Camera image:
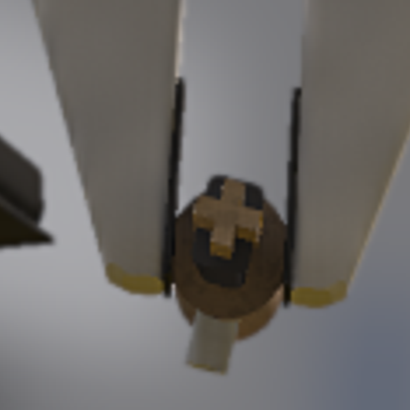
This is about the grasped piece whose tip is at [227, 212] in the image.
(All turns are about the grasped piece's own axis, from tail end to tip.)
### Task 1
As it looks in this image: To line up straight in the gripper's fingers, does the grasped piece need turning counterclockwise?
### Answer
yes
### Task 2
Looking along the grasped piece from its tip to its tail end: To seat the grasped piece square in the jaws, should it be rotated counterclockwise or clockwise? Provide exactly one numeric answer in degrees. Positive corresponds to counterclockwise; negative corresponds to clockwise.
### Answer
10.3
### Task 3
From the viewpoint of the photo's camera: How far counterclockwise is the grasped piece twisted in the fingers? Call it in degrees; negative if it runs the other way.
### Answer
-10.3
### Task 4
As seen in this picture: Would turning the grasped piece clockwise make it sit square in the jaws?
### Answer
no
